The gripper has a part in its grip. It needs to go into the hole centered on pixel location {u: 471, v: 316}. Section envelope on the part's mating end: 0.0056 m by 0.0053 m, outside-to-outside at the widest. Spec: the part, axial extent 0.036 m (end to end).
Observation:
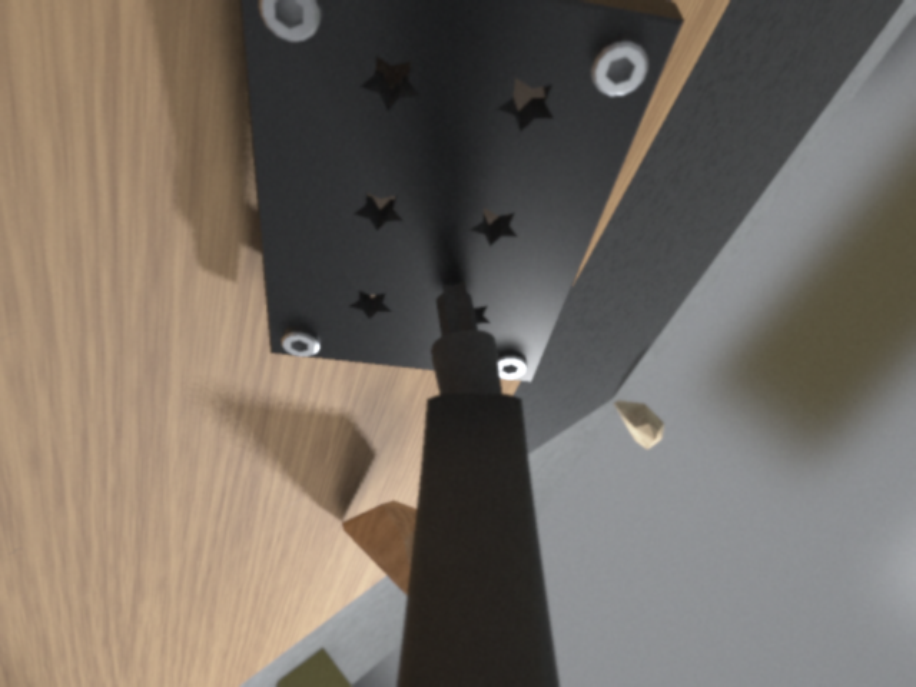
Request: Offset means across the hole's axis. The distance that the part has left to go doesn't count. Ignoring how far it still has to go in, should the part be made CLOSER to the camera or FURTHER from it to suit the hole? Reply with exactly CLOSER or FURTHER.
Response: FURTHER

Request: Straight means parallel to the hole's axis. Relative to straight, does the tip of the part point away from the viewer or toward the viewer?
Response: toward

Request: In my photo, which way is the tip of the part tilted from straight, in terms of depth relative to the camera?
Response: Toward the camera

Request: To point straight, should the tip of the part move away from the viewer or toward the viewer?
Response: away

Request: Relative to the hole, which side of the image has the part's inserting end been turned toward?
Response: Left

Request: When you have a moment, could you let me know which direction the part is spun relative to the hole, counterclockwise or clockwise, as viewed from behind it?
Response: Counterclockwise

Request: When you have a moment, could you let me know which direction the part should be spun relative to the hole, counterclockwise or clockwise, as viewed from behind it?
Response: Clockwise

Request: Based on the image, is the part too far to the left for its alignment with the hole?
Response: Yes

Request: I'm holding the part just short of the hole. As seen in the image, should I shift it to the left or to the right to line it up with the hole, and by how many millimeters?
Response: To the right, 2.8 mm

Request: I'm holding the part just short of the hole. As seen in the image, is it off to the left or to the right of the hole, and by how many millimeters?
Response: To the left, 2.8 mm
